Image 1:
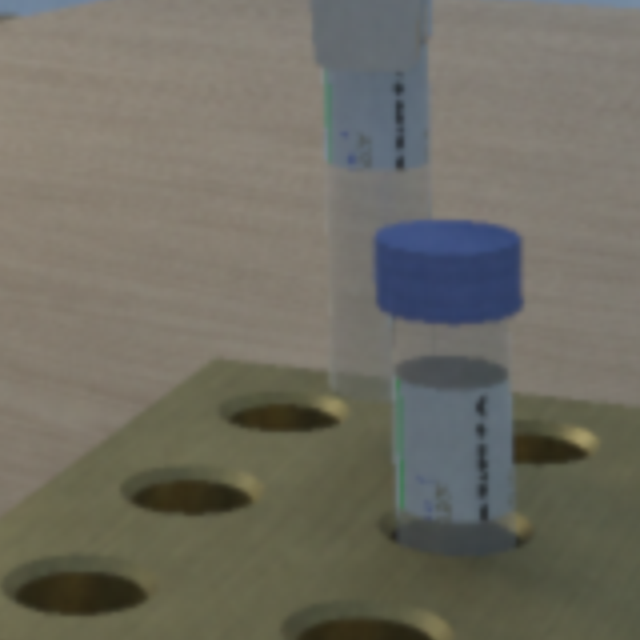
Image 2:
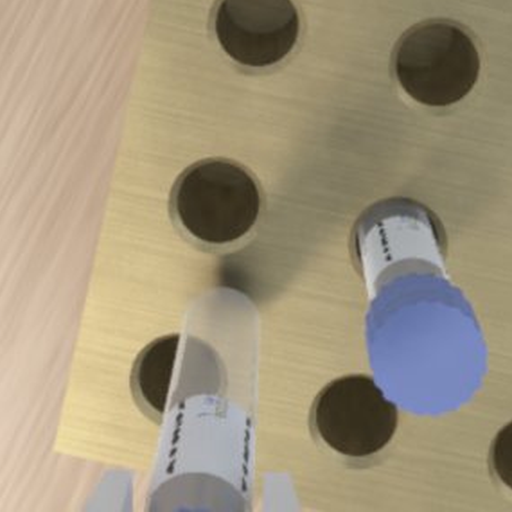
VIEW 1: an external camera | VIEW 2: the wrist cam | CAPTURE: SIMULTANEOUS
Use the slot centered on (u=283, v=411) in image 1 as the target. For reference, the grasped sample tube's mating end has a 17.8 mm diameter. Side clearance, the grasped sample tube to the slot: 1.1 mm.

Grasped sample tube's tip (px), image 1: (382, 392)
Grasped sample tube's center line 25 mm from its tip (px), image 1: (379, 250)
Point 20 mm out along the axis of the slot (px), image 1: (280, 302)
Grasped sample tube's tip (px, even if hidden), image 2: (222, 323)
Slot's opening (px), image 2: (178, 381)
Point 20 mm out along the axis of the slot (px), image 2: (167, 437)
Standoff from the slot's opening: 7.9 mm
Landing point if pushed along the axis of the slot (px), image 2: (224, 305)
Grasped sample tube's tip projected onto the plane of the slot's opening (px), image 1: (384, 436)
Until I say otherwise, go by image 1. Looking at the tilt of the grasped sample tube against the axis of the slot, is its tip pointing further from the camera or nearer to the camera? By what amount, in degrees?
0°
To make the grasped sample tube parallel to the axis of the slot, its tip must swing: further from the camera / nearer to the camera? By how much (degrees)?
0°
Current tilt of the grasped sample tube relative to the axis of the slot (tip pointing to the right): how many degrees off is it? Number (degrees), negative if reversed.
0
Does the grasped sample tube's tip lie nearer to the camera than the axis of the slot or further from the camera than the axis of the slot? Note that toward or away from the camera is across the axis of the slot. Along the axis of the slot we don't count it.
Nearer
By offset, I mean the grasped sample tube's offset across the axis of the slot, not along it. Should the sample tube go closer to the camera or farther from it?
Farther
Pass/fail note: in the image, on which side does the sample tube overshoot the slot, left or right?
Right
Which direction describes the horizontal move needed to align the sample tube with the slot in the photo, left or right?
Left
